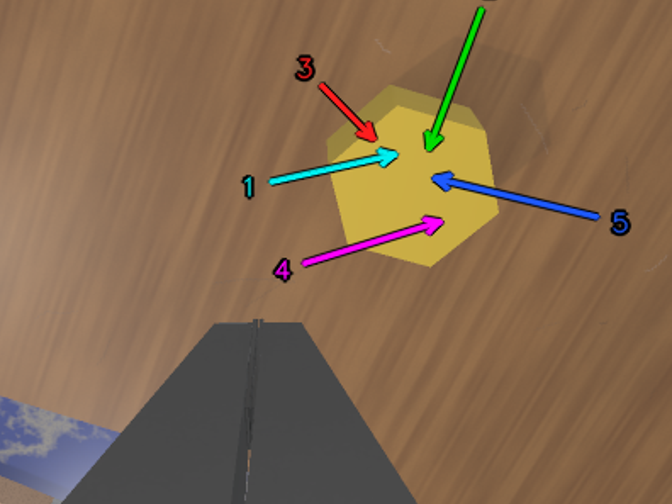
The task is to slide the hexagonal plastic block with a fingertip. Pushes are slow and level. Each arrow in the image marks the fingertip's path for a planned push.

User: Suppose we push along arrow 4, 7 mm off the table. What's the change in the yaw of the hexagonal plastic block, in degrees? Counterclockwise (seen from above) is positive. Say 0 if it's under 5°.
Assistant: 23
